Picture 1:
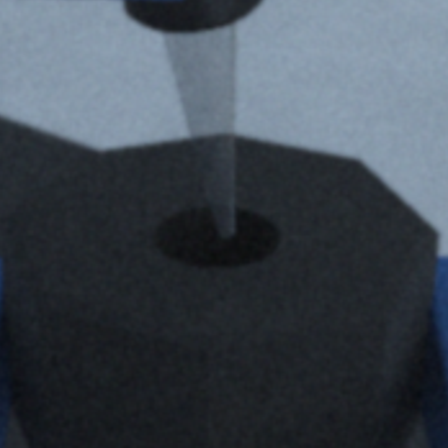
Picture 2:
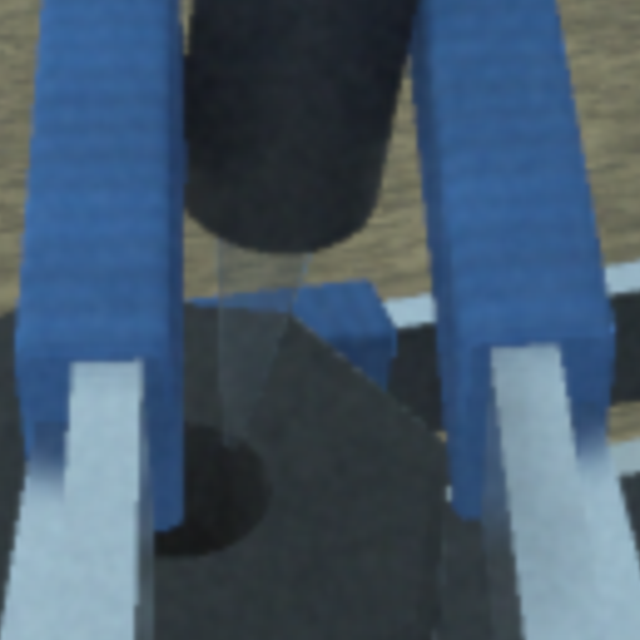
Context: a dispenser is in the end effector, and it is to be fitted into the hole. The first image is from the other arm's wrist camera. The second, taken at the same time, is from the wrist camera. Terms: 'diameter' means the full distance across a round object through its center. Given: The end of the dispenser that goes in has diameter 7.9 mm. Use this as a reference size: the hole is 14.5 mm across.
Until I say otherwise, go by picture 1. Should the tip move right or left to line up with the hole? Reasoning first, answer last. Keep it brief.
Tip at [226, 234], hole at [216, 235]
Gap along the axis ≈ 2.8 mm
Pushed straight in, it lands at [226, 256]
Its miss has a component of 9.6 px right
Scale that way ≈ 9.04 px/mm
Offset = 9.6 / 9.04 = 1.1 mm
=> Left
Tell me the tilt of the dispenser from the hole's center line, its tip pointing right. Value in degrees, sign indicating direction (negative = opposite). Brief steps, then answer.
Tip at [226, 234]
20 mm back along its center line: [204, 70]
If it were straight, that would be at [229, 63]
The difference has a component of 24.5 px left
At about 9.85 px/mm, that's 24.5 / 9.85 = 2.5 mm
Its tail end leans asin(2.5 / 20) = 7° that way, so its tip points right
=> 7
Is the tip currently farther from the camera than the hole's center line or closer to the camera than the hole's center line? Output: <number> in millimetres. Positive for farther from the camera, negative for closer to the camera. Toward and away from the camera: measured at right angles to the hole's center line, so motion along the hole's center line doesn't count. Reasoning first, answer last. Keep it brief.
Picture 1: tip at [226, 234], hole at [216, 235]
Picture 2: tip at [231, 441], hole at [174, 488]
Let g be the gap along the axis, d the offset away from picture 1's camera, and s the offset to the right in picture 1
s ≈ 1.1 mm
In picture 1 it looks 0.2 mm out along the axis: 0.88 g + 0.48 d = 0.2
In picture 2 it looks 4.3 mm across the axis (right is positive): -0.97 d - 0.24 s = 4.3
Solving: g = 2.8 mm, d = -4.7 mm
=> -4.7
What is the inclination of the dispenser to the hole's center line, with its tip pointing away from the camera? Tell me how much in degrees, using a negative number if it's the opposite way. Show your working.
Tip at [226, 234]
20 mm back along its center line: [204, 70]
If it were straight, that would be at [229, 63]
The difference has a component of 5.5 px closer to the camera
At about 3.59 px/mm, that's 5.5 / 3.59 = 1.5 mm
Its tail end leans asin(1.5 / 20) = 4° that way, so its tip points farther from the camera
=> 4
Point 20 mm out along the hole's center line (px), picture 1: [219, 71]
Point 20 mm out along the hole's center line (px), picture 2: [169, 291]
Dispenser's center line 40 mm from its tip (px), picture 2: [297, 47]
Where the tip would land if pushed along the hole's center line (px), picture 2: [231, 467]
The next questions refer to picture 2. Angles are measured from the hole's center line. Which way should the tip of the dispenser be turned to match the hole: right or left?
Right
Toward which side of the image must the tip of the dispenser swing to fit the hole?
Right
